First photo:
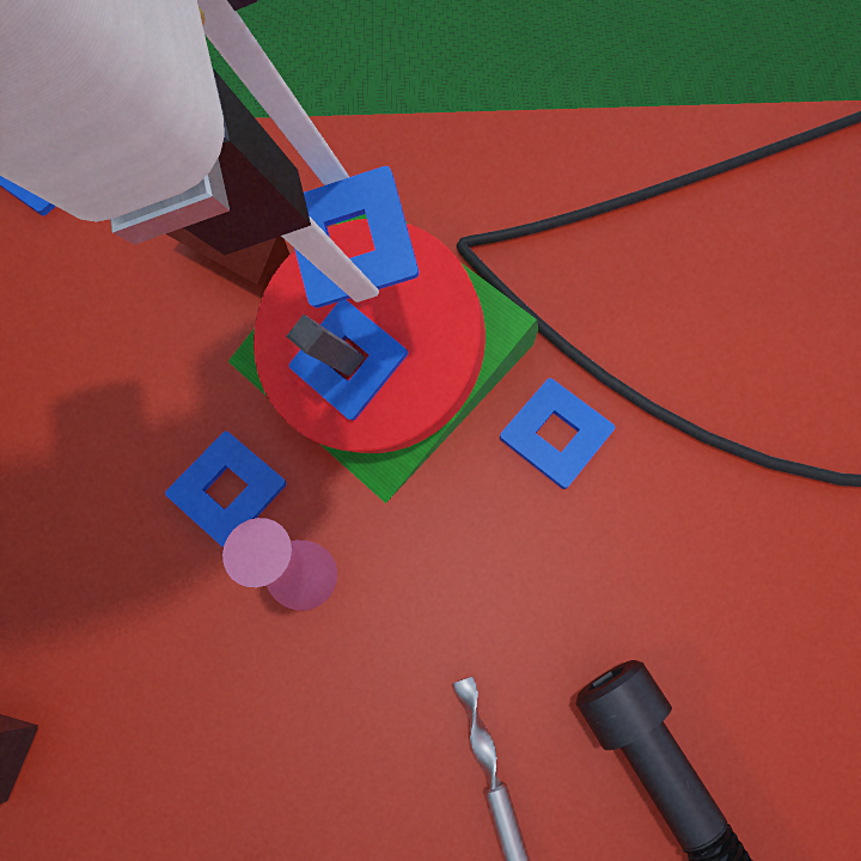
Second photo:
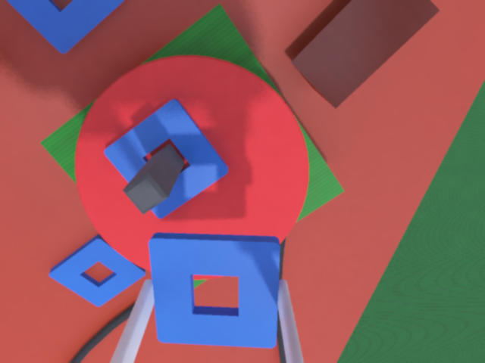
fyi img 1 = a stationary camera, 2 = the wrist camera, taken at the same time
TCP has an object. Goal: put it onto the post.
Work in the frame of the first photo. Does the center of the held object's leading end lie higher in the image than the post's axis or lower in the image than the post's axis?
higher
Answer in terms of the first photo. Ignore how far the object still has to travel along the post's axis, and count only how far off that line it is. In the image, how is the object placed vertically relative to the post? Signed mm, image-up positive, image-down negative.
+29.6 mm
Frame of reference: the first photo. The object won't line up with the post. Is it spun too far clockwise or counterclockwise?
It's spun 35° too far clockwise.
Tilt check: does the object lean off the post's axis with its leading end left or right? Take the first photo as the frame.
left
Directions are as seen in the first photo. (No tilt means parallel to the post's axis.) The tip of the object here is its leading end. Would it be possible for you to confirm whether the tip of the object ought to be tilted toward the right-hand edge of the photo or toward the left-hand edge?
It ought to be tilted toward the right-hand edge.
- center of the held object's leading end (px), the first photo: [352, 240]
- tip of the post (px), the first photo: [303, 332]
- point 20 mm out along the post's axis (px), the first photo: [278, 318]
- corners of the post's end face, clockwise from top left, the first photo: [302, 317], [317, 330], [304, 347], [288, 334]
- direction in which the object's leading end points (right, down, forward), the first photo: [0.12, 0.04, 0.99]
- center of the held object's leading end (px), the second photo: [216, 287]
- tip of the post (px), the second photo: [144, 195]
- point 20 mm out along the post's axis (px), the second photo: [129, 218]
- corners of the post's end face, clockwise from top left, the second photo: [127, 192], [146, 178], [161, 197], [142, 211]
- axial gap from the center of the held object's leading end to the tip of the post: 9.4 mm
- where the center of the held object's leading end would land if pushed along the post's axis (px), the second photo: [217, 272]
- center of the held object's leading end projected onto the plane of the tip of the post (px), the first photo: [361, 250]
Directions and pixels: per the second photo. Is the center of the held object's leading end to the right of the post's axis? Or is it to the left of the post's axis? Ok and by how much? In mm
right, 30.6 mm
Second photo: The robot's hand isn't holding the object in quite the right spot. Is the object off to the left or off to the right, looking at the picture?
It's off to the right.
